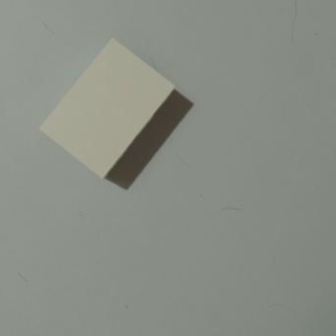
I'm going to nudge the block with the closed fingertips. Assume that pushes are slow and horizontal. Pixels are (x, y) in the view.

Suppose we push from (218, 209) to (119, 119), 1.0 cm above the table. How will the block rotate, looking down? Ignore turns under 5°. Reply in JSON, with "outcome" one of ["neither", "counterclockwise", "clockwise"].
{"outcome": "neither"}
